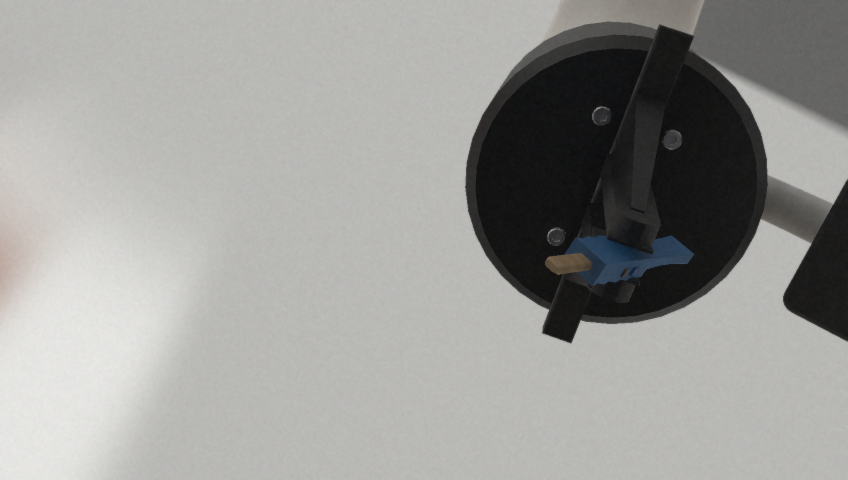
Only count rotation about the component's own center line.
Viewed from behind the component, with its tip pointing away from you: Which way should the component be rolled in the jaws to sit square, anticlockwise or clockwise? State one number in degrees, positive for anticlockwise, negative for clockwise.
-13

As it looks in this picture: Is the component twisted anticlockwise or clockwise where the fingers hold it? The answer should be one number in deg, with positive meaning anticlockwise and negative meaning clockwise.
-13

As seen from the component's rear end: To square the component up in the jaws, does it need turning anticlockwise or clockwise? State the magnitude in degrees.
clockwise, 13°
